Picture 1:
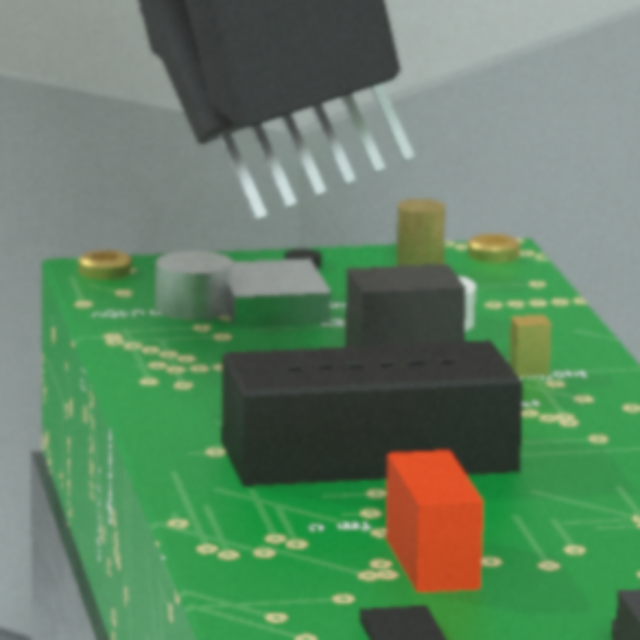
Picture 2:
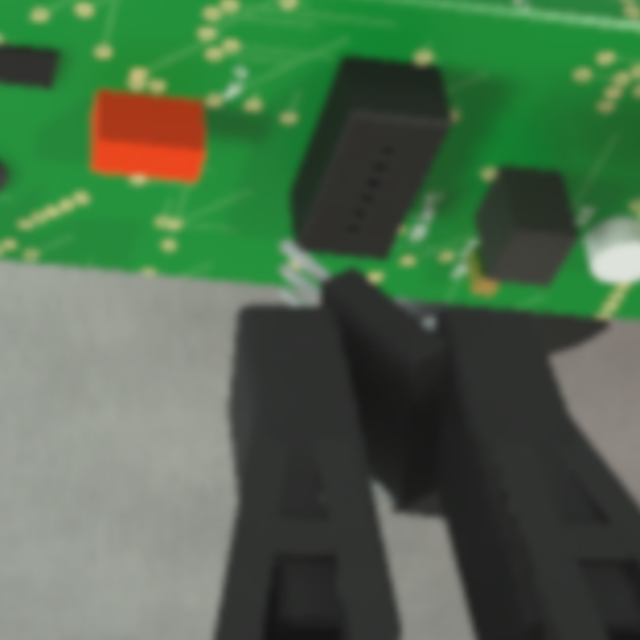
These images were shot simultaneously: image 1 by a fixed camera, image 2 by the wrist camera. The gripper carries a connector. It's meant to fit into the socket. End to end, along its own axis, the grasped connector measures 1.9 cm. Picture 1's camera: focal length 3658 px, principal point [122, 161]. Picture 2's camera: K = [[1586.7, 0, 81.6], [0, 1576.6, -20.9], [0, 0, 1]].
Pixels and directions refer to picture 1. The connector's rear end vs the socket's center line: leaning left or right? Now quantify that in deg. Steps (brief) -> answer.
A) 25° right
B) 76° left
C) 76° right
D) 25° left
Leading end at [335, 188]
10 mm back along its center line: [283, 70]
If it were straight, that would be at [337, 61]
The difference has a component of 54.8 px left
At about 13.08 px/mm, that's 54.8 / 13.08 = 4.2 mm
Its rear end leans asin(4.2 / 10) = 25° that way, so its leading end points right
Answer: D
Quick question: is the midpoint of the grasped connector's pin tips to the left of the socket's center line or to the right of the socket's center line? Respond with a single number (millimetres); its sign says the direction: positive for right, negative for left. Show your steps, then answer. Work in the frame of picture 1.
Leading end at [335, 188], socket at [371, 364]
Gap along the axis ≈ 18.7 mm
Pushed straight in, it lands at [331, 417]
Its miss has a component of 38.6 px left
Scale that way ≈ 12.56 px/mm
Offset = 38.6 / 12.56 = 3.1 mm
Answer: -3.1
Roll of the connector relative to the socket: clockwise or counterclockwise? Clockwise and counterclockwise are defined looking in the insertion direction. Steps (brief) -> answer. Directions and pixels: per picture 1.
Across its leading end, its midline runs from [256, 219] to [413, 157]
Matched to the socket, that would run from [255, 221] to [415, 155]
So it's rolled about 7° counterclockwise
Answer: counterclockwise
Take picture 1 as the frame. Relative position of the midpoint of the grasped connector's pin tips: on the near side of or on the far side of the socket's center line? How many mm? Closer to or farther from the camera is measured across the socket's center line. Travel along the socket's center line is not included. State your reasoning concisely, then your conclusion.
Picture 1: leading end at [335, 188], socket at [371, 364]
Picture 2: leading end at [284, 301], socket at [370, 192]
Let g be the gap along the axis, d the offset away from picture 1's camera, and s the offset to the right in picture 1
s ≈ -3.1 mm
In picture 1 it looks 13.4 mm out along the axis: 0.95 g + 0.33 d = 13.4
In picture 2 it looks -9.2 mm across the axis (right is positive): 0.83 d - 0.55 s = -9.2
Solving: g = 18.7 mm, d = -13.1 mm
Answer: near side, 13.1 mm
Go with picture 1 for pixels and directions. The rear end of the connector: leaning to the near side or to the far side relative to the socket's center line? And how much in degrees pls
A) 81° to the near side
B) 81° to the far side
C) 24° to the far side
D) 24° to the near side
C
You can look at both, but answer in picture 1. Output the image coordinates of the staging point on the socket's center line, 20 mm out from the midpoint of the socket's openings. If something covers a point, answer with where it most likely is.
[375, 127]
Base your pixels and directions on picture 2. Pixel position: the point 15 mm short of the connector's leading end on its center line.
[391, 398]
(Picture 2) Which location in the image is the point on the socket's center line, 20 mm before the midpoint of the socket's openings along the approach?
[397, 360]
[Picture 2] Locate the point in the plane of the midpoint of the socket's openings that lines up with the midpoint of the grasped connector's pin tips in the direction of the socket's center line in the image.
[268, 144]
